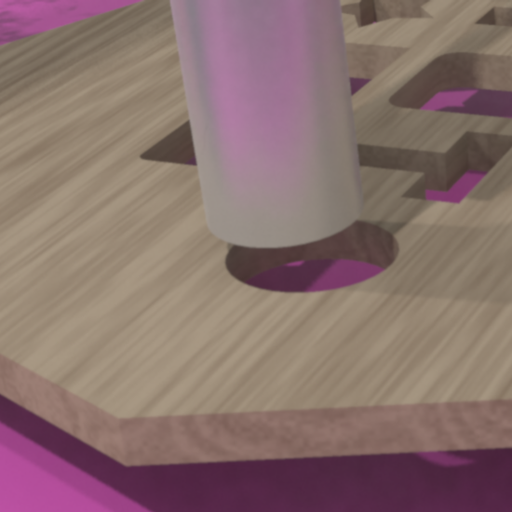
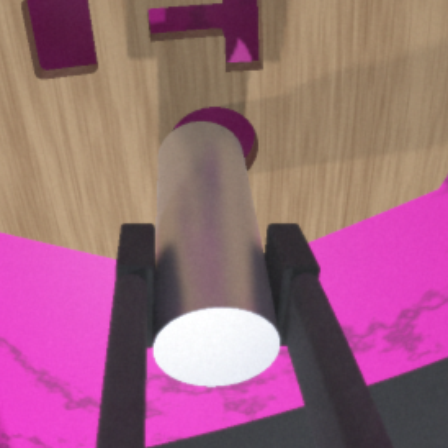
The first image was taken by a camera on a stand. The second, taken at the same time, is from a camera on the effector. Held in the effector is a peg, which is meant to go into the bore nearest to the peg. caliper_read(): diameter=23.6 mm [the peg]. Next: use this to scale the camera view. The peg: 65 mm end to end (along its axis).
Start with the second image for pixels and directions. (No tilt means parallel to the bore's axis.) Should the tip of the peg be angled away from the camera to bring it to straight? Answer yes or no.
yes
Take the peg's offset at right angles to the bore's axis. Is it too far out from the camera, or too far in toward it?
Too far in toward the camera, 0.8 mm.
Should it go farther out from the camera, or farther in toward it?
Farther out from the camera, 0.8 mm.
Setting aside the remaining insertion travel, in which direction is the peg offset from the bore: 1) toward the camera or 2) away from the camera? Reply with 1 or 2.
1
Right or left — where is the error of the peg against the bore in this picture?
Left
